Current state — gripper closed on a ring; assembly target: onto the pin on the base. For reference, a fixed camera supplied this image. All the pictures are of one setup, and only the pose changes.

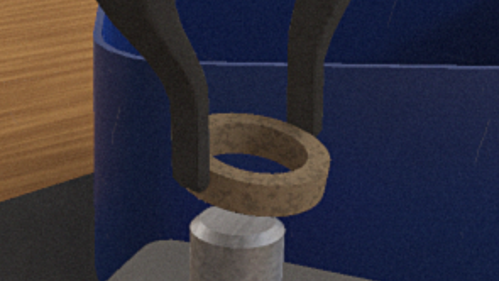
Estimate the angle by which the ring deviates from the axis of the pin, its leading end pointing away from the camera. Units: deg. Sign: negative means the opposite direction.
6
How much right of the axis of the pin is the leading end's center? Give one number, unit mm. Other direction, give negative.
2

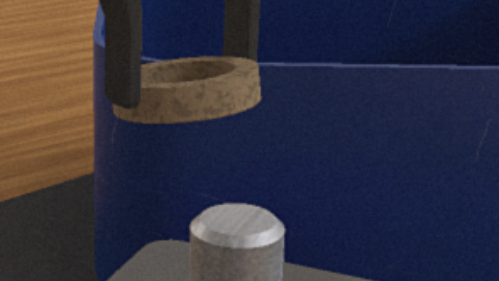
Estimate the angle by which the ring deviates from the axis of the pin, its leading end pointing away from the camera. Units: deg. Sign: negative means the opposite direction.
-7
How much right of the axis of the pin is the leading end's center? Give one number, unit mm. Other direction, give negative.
-12

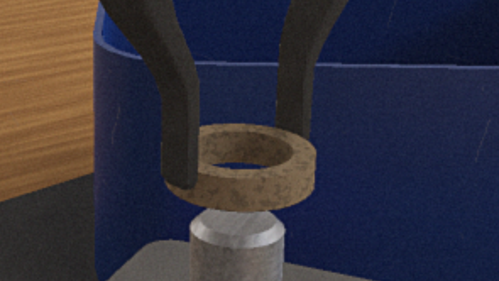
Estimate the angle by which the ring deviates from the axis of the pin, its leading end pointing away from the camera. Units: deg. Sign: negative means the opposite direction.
0
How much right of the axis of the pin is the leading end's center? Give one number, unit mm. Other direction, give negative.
0

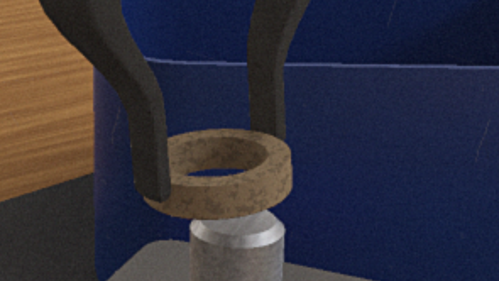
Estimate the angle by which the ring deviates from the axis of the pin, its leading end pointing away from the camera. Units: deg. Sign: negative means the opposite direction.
1
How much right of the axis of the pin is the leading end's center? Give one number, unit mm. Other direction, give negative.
-5

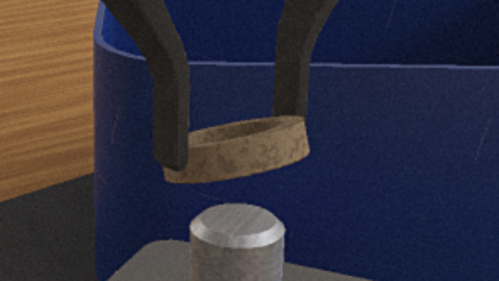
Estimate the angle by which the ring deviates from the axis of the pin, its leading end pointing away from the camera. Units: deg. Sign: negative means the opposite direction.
-13
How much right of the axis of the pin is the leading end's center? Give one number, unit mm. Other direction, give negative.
-1

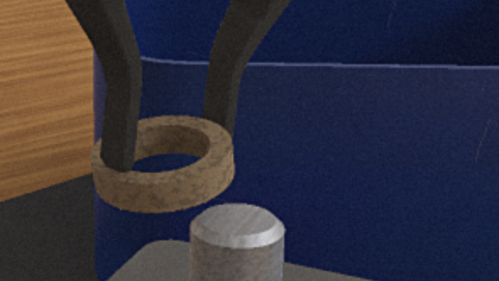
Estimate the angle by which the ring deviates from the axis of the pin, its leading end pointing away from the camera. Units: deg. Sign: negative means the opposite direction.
7
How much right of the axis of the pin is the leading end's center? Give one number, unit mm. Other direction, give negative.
-16

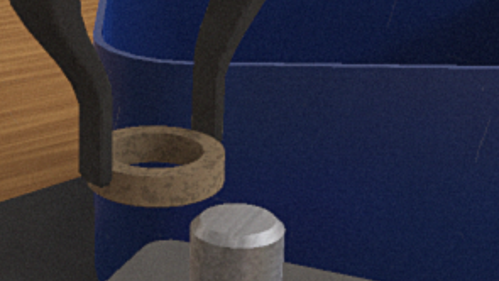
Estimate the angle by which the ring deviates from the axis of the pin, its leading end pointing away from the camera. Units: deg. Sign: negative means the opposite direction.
0
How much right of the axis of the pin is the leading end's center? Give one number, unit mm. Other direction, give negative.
-19

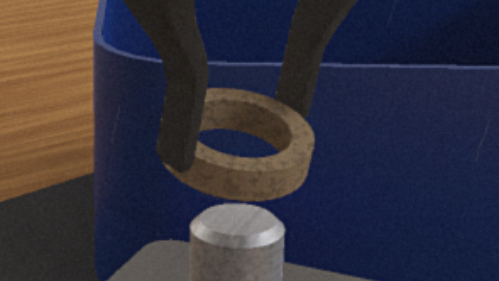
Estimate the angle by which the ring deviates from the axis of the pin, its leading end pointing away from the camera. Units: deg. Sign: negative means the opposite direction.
11
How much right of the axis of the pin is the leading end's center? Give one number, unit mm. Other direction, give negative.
-2
